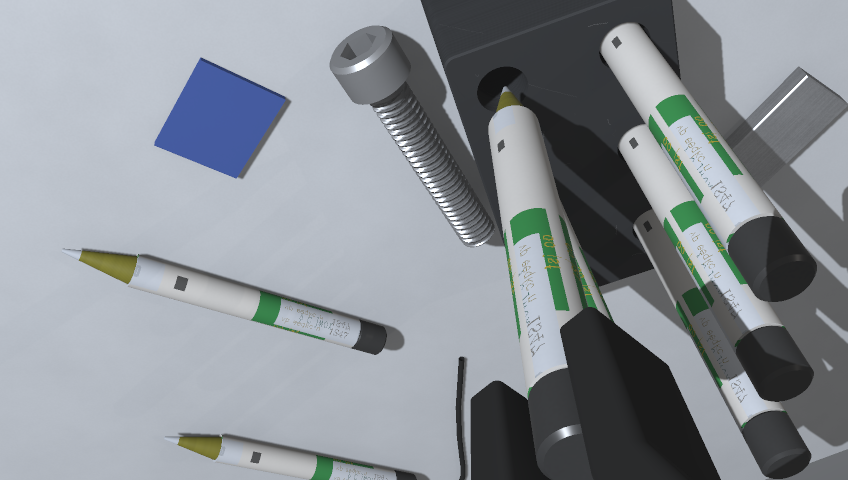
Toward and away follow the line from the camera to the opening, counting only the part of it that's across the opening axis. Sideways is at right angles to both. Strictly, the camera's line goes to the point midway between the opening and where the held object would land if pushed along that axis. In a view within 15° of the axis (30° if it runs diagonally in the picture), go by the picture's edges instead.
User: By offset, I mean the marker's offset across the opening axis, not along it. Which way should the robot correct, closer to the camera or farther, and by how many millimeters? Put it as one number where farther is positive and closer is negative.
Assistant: +3 mm
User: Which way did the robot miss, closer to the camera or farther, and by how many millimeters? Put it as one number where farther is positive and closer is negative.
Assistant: -3 mm
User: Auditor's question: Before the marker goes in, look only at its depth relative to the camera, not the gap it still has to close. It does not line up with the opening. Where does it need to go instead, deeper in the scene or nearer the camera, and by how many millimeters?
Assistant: Deeper in the scene, 3 mm
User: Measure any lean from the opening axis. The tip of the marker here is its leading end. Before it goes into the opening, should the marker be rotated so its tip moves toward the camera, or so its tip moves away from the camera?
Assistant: It should be rotated so its tip moves toward the camera.
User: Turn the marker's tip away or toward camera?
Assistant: toward
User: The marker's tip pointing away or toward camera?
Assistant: away
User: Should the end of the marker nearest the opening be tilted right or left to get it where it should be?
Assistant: left
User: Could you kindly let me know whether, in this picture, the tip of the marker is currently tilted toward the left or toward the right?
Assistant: The tip is tilted toward the right.
